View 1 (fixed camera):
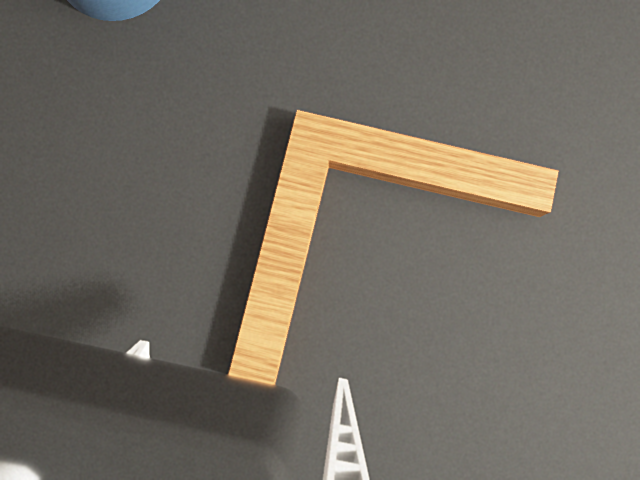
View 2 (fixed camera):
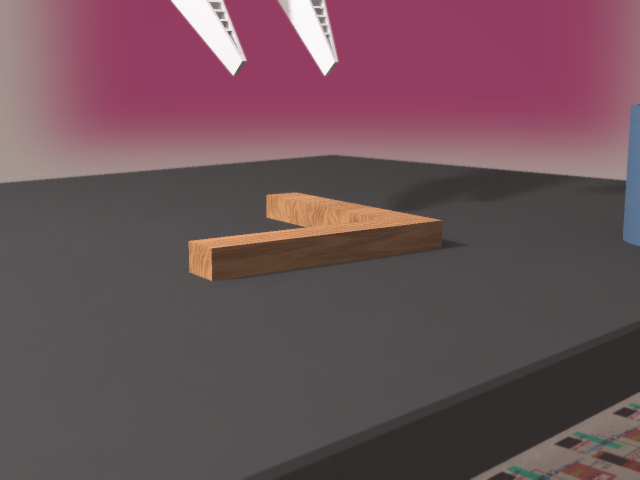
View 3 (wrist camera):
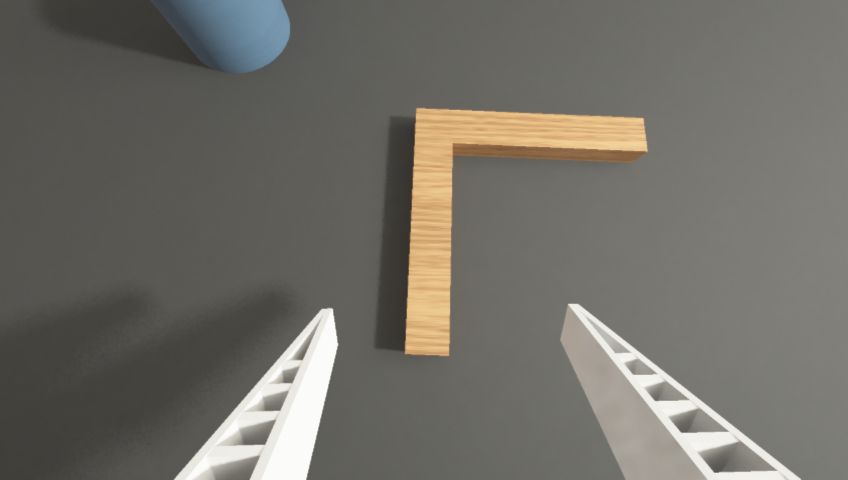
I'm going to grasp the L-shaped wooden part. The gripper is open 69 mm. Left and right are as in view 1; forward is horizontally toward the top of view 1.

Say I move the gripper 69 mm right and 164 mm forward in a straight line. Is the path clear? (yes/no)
yes
